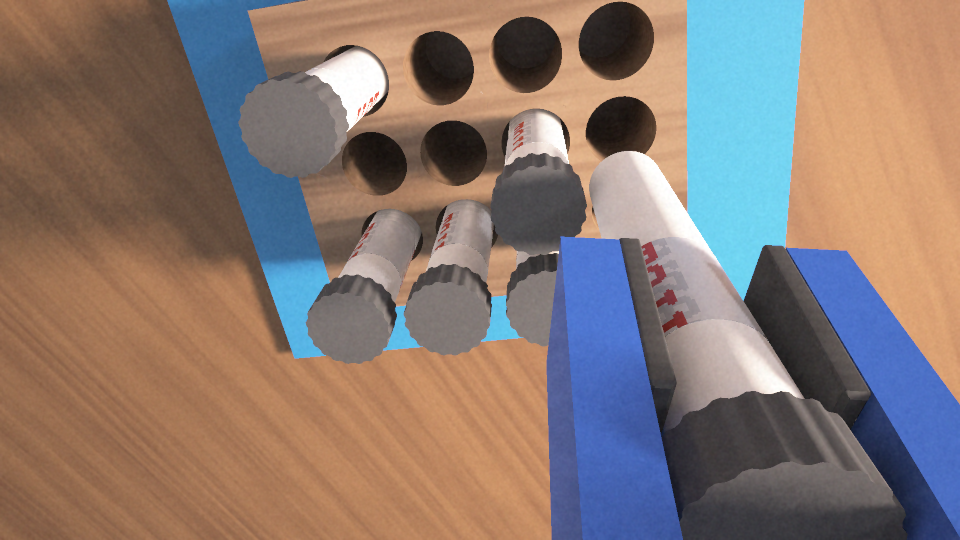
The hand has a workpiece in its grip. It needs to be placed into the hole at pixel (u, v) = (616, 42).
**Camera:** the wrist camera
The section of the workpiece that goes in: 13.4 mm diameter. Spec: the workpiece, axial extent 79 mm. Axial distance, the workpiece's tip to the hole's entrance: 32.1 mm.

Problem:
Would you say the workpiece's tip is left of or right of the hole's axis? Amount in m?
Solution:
0.0003 m left
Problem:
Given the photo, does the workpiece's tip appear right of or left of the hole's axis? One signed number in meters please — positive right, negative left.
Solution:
-0.0003
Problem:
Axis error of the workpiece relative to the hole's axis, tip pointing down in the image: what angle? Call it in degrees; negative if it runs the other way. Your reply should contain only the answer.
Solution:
-0.1
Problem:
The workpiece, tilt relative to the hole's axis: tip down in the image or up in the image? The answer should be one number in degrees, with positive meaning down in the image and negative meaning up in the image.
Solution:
-0.1
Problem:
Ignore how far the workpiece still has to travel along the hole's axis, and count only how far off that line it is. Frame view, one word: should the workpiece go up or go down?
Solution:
up
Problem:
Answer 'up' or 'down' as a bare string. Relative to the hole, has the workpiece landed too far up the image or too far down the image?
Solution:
down
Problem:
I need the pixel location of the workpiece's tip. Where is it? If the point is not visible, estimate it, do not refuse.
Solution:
(624, 184)
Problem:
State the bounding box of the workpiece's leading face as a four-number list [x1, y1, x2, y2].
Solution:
[592, 153, 657, 214]
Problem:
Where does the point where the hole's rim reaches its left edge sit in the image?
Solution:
(578, 41)
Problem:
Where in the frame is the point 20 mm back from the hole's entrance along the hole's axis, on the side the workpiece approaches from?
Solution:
(629, 55)
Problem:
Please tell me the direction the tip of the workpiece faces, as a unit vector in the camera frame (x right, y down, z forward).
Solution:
[0.06, -0.46, 0.88]
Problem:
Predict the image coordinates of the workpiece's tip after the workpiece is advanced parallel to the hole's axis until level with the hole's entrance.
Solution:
(605, 138)
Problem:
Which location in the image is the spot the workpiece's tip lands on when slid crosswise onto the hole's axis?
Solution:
(640, 65)
